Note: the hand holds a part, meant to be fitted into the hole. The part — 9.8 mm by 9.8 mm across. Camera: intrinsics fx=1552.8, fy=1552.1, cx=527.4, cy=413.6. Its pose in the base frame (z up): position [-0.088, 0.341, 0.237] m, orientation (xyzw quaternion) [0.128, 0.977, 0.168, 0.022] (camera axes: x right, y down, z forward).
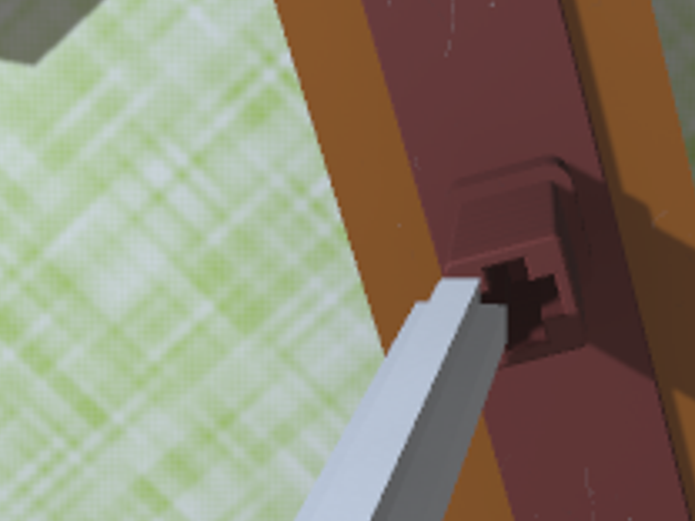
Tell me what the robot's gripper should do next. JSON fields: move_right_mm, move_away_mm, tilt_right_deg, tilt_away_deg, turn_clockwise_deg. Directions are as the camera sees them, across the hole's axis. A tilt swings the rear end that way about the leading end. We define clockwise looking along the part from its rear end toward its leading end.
{"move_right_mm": 5.9, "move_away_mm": 0.0, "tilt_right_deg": 6, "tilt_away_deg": -3, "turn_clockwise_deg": -15}
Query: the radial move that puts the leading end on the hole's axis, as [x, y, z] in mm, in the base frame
[-5.6, 2.1, 0.0]
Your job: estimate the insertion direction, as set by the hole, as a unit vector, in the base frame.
[0.00, 0.00, -1.00]
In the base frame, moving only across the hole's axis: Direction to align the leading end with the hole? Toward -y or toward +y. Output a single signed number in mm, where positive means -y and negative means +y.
-2.1
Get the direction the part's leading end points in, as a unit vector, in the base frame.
[-0.11, -0.01, -0.99]
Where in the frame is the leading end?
(461,321)
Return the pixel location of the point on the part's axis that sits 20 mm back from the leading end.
(432,386)
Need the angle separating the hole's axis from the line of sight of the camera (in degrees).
15°
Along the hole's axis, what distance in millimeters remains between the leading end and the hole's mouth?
8.2 mm
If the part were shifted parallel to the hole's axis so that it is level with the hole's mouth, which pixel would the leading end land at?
(464,301)
